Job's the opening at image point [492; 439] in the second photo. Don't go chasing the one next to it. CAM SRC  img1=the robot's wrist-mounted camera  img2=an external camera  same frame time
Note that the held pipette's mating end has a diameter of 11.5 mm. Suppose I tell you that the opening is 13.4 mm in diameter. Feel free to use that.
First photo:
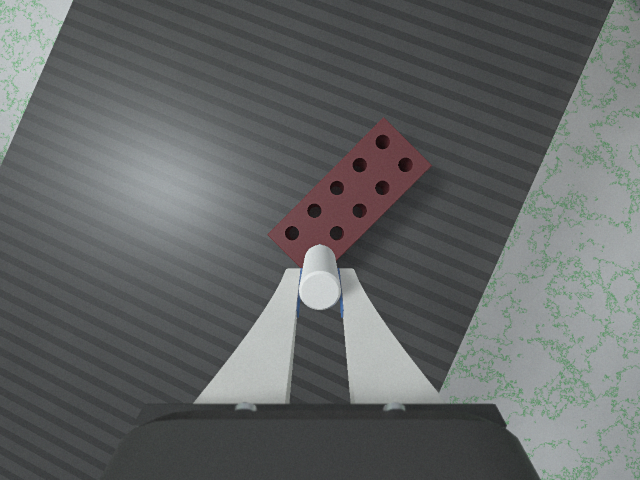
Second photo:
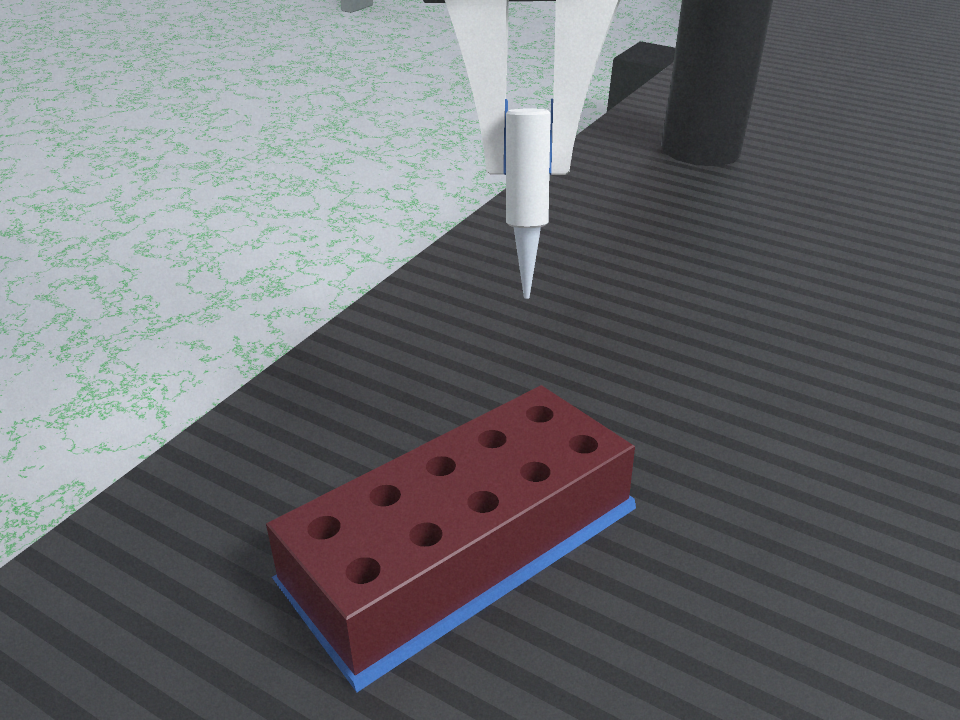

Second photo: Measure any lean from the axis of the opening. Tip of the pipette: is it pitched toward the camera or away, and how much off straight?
Toward, 12°
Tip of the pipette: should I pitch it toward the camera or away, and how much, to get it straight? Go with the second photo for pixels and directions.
Away, 12°
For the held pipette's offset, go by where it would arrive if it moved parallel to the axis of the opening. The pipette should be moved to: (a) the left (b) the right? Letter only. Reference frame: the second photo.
a
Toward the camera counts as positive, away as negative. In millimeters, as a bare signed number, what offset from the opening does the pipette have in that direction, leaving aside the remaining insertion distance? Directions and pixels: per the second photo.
-7
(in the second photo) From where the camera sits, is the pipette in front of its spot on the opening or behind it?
behind
